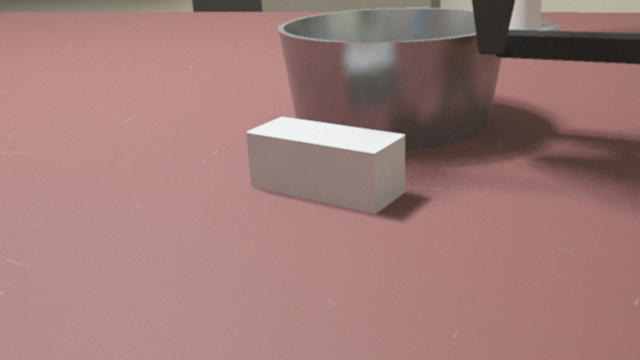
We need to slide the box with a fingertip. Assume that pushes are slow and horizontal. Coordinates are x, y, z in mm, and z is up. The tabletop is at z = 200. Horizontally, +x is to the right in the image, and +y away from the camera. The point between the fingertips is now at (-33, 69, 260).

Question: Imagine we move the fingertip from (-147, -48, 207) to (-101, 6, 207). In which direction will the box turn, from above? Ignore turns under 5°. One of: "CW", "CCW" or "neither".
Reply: CCW
